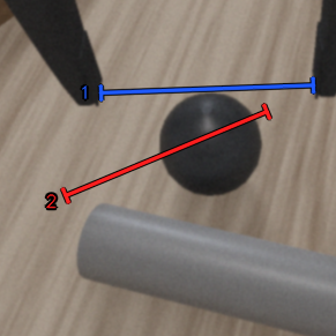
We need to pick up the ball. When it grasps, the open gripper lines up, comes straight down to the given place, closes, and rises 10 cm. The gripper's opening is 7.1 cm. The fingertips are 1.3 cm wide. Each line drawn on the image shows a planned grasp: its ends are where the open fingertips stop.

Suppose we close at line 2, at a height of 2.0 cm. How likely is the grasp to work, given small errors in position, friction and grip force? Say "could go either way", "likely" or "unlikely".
likely
